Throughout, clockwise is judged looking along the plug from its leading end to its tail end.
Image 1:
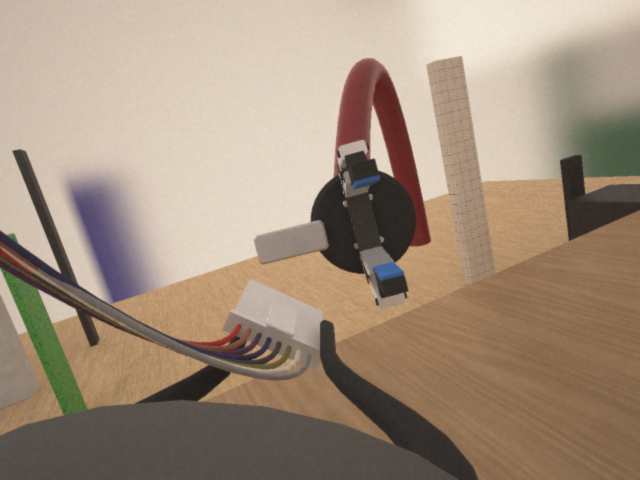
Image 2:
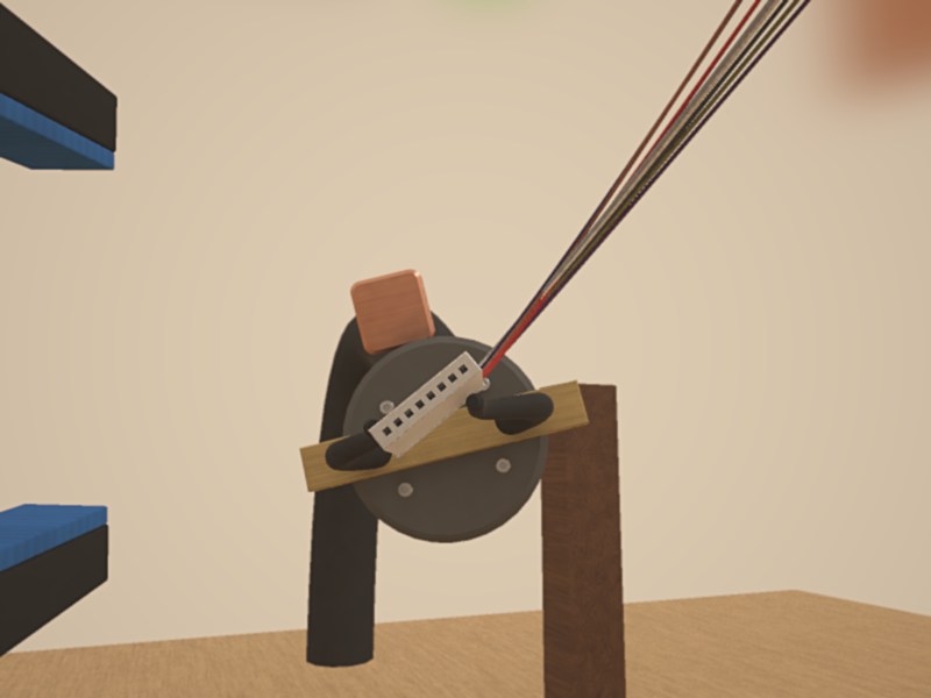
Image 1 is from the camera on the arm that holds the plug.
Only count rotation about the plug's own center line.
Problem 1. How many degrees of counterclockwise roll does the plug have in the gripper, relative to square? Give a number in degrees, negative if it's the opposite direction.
26
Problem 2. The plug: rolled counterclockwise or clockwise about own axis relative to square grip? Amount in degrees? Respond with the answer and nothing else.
26 degrees counterclockwise
